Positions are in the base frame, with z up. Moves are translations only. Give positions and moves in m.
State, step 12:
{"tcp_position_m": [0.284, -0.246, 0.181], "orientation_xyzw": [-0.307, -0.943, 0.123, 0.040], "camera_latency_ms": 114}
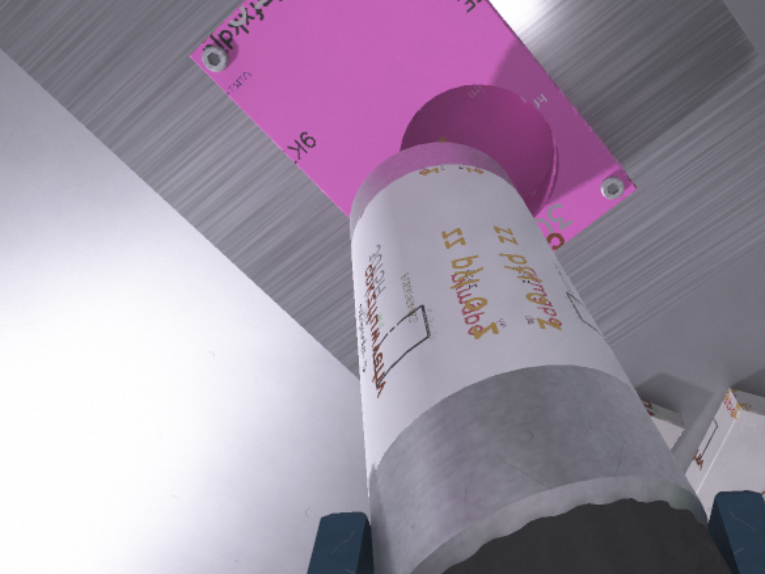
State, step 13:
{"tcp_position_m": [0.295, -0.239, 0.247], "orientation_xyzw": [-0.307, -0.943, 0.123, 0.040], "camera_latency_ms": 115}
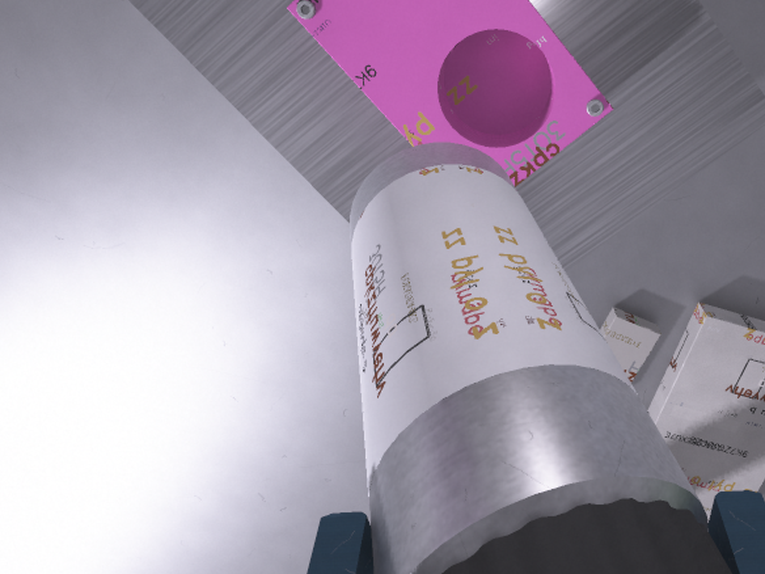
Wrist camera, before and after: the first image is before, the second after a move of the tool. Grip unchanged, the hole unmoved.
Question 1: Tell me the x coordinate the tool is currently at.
0.295 m

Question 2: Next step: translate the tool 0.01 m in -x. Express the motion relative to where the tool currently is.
[-0.010, 0.000, 0.000]
